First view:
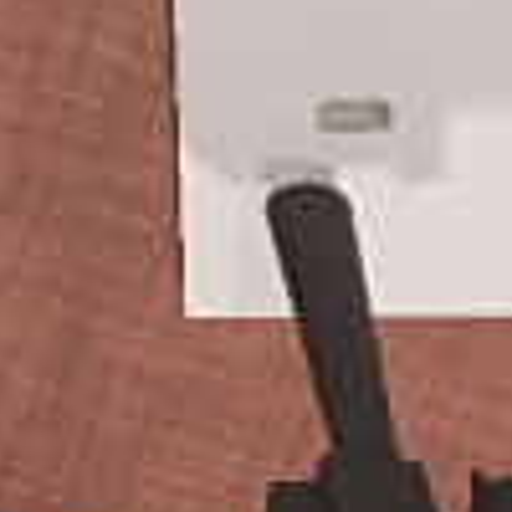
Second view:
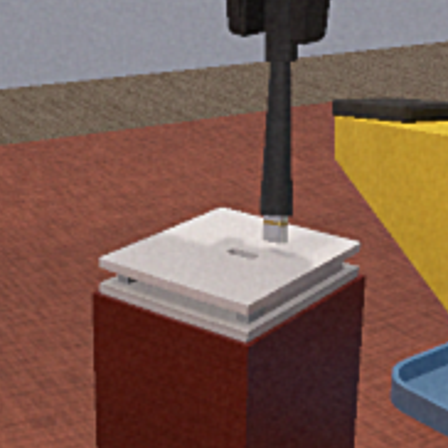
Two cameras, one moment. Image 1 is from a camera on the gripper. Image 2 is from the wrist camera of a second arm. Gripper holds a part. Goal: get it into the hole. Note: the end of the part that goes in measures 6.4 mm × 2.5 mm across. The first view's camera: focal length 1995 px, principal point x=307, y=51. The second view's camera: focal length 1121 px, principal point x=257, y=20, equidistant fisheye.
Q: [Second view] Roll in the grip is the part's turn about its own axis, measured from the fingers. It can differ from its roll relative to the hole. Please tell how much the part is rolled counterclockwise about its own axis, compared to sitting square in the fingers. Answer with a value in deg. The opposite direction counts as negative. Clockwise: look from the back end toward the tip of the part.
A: -18
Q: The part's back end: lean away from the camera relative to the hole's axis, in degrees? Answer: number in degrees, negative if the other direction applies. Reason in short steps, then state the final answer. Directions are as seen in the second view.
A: If it were straight, the part would be seen about 69° from end-on
It's seen about 83° from end-on
Its back end leans 83 - 69 = 14° away from the camera, so its tip points towards the camera
Final answer: 14
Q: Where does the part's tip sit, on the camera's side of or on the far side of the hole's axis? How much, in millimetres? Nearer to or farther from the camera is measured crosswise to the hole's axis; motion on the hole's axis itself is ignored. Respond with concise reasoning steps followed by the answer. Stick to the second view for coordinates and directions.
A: The second view: tip at x=274, y=242, hole at x=242, y=253
The first view: tip at x=299, y=171, hole at x=354, y=116
Let g be the gap along the axis, d the offset away from the second view's camera, and s the offset to the right in the second view
s ≈ 6.8 mm
In the second view it looks 2.7 mm out along the axis: 0.93 g + 0.36 d - 0.01 s = 2.7
In the first view it looks 4.8 mm out along the axis: 0.41 g + 0.79 d + 0.46 s = 4.8
Solving: g = 2.7 mm, d = 0.7 mm
Final answer: Far side, 0.7 mm
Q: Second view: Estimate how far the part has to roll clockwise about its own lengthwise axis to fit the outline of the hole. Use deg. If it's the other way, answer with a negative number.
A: -17
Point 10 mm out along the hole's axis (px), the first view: x=357, y=161
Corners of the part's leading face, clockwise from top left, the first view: x=271, y=155, x=335, y=166, x=327, y=186, x=263, y=176
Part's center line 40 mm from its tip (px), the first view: x=372, y=479
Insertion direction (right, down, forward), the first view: [-0.01, -0.38, 0.92]
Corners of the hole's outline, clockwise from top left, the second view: x=224, y=252, x=233, y=247, x=260, y=255, x=252, y=259
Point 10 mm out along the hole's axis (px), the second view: x=243, y=209
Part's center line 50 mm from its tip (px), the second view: x=282, y=9
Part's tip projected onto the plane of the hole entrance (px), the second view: x=274, y=253
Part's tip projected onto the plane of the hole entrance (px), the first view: x=299, y=159
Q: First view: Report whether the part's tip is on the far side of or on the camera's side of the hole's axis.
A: Far side
